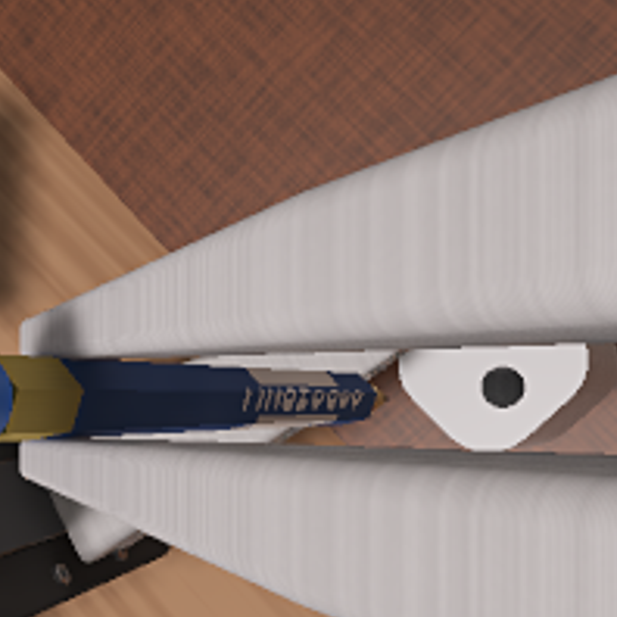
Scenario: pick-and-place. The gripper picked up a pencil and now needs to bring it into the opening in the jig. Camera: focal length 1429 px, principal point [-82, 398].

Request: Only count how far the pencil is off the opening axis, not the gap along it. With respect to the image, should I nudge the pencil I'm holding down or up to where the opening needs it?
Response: up
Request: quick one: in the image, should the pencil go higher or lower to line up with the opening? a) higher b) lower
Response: a
